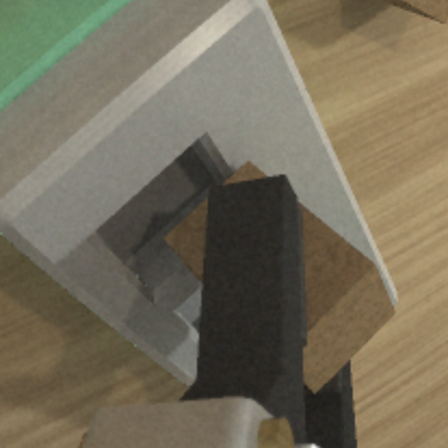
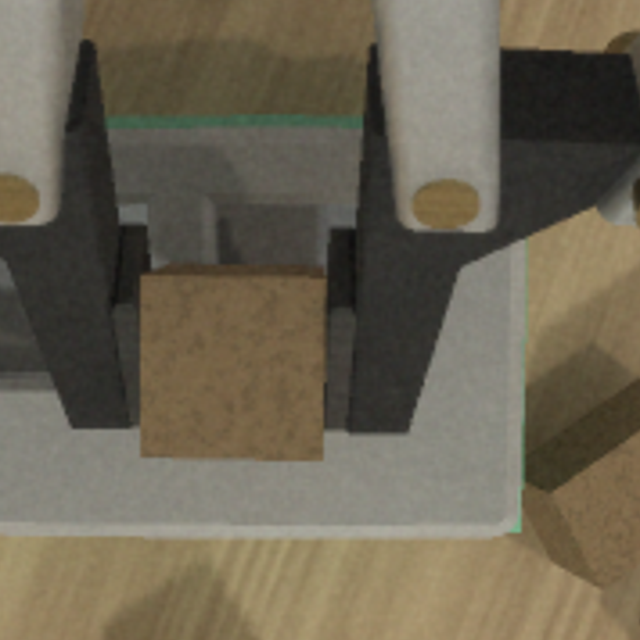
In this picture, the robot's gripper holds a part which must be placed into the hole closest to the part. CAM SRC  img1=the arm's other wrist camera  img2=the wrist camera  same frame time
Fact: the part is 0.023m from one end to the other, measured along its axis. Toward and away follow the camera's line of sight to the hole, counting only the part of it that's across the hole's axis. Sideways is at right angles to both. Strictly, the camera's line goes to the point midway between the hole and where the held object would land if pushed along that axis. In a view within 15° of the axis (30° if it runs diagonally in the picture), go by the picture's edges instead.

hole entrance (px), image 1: [178, 224]
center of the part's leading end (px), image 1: [225, 226]
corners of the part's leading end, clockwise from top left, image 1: [163, 238], [248, 160], [280, 215], [204, 286]
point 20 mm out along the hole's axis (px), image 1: [278, 323]
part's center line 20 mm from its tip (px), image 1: [328, 320]
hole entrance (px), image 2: [303, 292]
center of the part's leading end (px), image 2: [246, 340]
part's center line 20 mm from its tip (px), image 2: [233, 365]
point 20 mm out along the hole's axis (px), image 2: [304, 305]
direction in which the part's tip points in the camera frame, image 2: [0.00, -0.14, 0.99]
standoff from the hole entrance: 1.4 mm
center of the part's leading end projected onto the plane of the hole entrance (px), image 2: [246, 339]
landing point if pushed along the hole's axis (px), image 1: [219, 220]

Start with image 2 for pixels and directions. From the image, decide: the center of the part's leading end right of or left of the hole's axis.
left

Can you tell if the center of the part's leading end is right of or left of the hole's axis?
left

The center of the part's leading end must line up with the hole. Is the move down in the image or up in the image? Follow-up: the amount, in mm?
up, 4.5 mm

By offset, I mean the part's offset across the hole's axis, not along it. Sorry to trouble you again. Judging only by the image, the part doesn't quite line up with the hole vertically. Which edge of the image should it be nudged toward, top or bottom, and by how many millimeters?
Top, 4.5 mm

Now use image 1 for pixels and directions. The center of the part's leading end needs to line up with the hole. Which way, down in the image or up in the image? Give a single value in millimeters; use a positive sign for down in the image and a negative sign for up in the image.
+4.1

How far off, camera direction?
5.7 mm too far from the camera.

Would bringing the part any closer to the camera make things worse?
No
